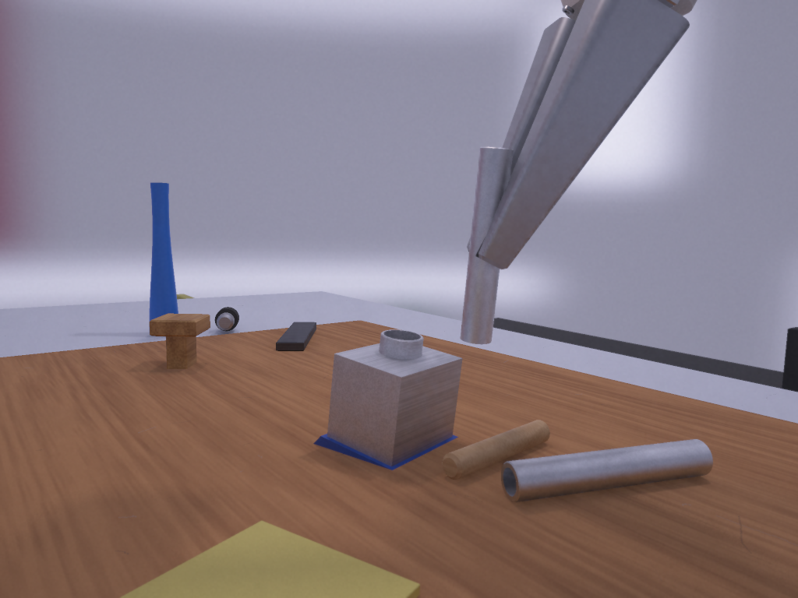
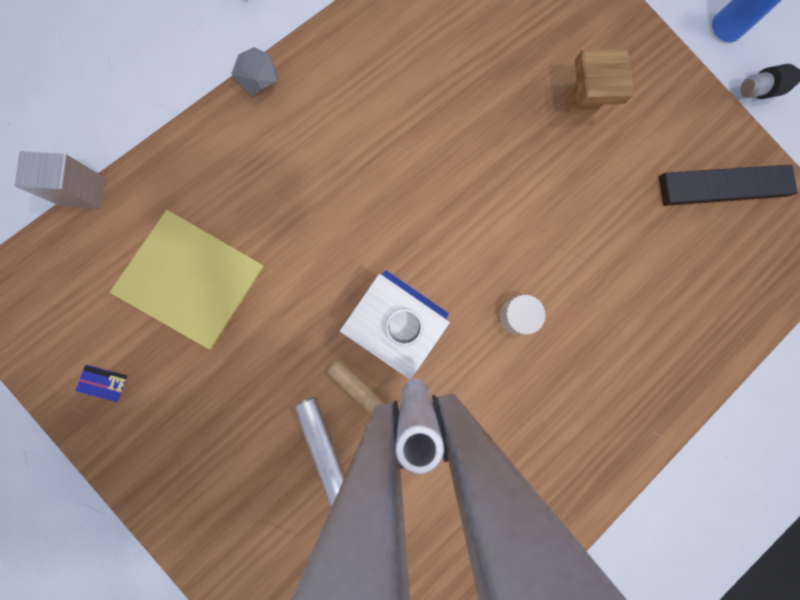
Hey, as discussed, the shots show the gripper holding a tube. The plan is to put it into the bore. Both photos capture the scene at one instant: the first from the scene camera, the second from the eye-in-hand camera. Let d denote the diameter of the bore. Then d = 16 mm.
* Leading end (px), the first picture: (475, 339)
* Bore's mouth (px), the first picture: (402, 335)
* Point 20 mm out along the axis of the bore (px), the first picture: (407, 289)
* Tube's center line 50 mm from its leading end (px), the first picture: (488, 224)
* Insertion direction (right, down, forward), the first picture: [-0.10, 0.98, 0.19]
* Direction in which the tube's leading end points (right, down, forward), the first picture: [-0.08, 0.97, 0.21]
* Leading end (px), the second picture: (415, 392)
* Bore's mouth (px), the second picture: (404, 327)
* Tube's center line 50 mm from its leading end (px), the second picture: (417, 420)
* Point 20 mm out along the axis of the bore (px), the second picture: (404, 329)
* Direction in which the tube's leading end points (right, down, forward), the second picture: [0.00, 0.03, 1.00]
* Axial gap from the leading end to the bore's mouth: 0.4 mm
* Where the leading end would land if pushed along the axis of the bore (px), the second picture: (415, 392)
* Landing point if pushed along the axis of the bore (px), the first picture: (475, 340)
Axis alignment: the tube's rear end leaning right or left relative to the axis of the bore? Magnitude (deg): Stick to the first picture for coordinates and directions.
Left, 1°
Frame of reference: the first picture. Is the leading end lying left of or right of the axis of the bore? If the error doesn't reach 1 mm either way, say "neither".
Right
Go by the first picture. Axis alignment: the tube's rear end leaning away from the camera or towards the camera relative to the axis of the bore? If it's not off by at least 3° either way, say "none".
none
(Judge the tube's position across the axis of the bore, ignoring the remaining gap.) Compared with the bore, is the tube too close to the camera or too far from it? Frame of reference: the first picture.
Too far
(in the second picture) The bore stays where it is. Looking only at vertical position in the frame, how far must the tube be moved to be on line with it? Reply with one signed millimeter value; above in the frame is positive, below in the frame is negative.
+31.7 mm
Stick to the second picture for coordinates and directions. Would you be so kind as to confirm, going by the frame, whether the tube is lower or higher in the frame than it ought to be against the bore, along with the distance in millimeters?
Lower, 31.7 mm
